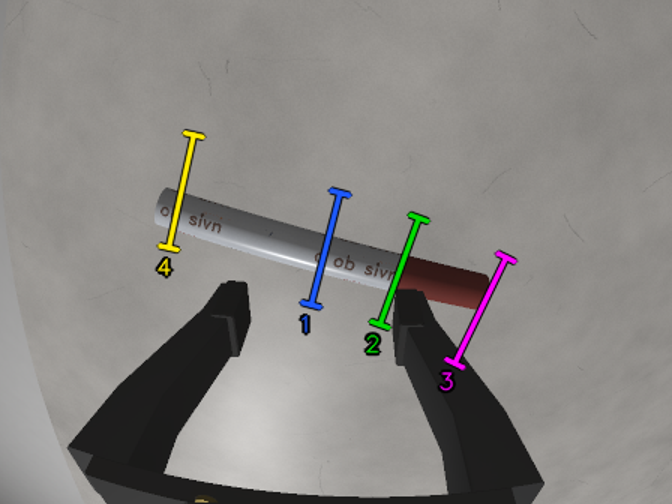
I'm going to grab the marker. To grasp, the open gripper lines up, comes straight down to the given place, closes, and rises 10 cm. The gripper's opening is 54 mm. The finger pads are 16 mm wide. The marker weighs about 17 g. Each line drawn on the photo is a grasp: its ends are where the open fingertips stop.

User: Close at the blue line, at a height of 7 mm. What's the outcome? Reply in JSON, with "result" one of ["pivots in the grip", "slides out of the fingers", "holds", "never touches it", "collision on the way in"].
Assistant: {"result": "holds"}
